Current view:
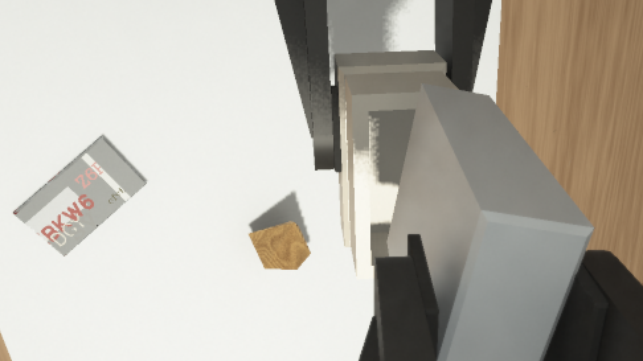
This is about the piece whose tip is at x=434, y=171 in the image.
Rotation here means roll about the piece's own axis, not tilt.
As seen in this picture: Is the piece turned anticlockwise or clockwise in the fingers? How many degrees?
11° clockwise
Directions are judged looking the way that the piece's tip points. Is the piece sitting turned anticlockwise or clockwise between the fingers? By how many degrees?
11° clockwise
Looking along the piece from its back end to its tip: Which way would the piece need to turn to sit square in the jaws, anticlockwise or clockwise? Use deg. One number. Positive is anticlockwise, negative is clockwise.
+11
